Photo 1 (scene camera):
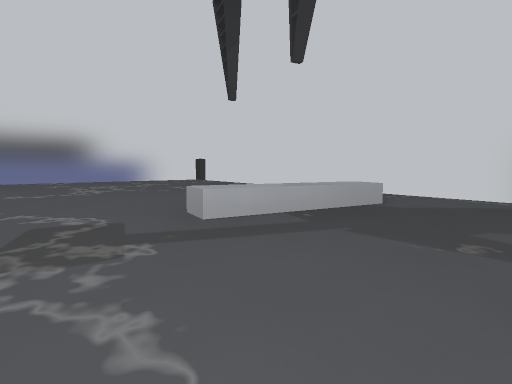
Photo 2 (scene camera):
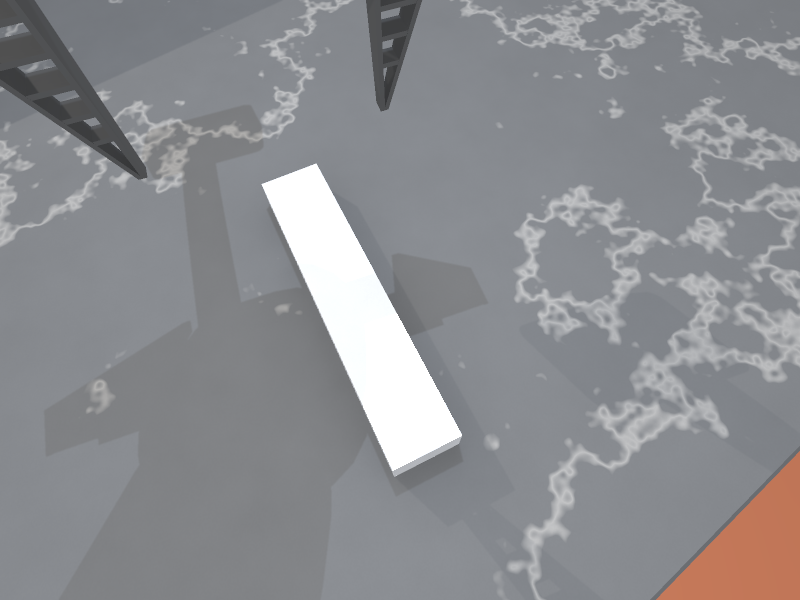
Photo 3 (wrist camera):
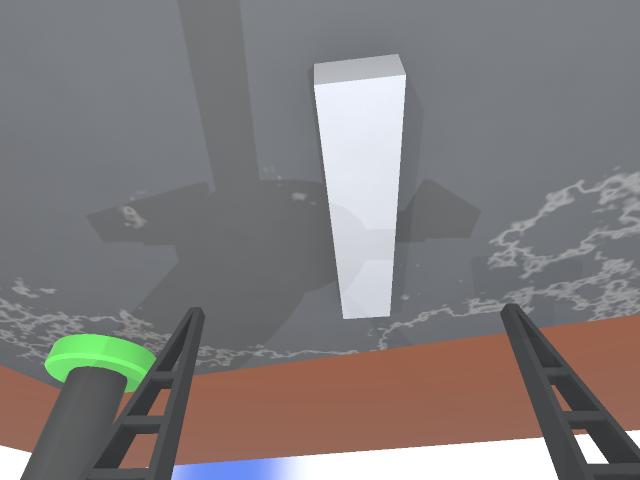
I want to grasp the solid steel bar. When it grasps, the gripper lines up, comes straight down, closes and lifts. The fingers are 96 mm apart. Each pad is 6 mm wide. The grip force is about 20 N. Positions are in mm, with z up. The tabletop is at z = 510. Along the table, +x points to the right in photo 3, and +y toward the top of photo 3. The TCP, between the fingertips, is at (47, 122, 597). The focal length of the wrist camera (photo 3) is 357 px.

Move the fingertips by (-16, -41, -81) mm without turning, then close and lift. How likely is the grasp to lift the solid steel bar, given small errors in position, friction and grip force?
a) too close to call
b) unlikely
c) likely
a

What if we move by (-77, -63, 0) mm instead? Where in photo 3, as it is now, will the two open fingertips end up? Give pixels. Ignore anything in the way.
(65, 385) and (278, 382)

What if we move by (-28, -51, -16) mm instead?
(176, 338) and (385, 336)
